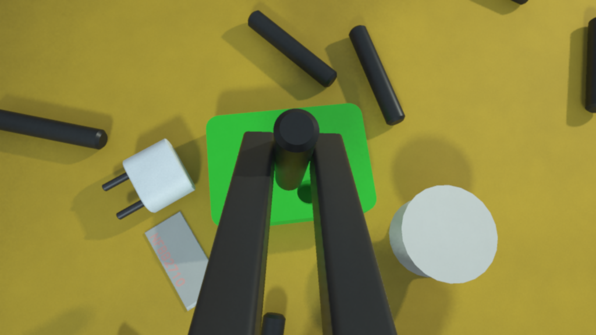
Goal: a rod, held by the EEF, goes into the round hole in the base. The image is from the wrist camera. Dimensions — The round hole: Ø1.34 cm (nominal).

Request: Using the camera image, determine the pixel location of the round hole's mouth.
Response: [309, 191]
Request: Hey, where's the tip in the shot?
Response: [288, 177]
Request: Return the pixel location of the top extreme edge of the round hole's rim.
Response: [308, 179]
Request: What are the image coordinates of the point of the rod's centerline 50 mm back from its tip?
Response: [293, 148]
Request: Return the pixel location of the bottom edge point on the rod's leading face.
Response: [288, 187]
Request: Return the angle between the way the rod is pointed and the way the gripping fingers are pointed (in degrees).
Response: 42°
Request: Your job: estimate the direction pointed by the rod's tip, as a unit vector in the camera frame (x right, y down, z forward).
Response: [-0.05, 0.21, 0.98]
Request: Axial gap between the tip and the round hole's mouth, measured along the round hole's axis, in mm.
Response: Unclear from nearly end-on: roughly 32 to 54 mm. A look from the side would settle it.
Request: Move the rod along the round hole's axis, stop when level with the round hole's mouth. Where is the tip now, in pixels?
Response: [287, 193]
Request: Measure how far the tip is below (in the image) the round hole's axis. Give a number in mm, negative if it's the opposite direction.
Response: 1.3
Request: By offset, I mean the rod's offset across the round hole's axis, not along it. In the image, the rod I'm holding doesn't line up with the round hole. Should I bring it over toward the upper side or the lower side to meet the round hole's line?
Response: upper
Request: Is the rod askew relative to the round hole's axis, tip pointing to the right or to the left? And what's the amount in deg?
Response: left, 1°
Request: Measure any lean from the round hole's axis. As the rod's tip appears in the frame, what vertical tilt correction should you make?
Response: Tip tilted down
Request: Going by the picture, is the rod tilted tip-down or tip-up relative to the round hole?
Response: tip-up
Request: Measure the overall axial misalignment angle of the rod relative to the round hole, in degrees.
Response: 2°
